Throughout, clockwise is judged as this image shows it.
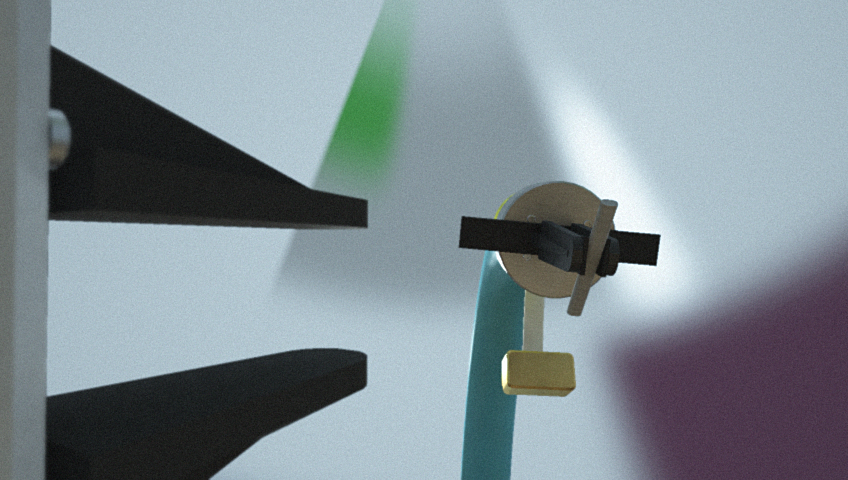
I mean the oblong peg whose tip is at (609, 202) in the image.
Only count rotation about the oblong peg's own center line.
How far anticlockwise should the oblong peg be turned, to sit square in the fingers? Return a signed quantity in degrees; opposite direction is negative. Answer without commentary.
0

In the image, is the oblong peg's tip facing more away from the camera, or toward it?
Toward
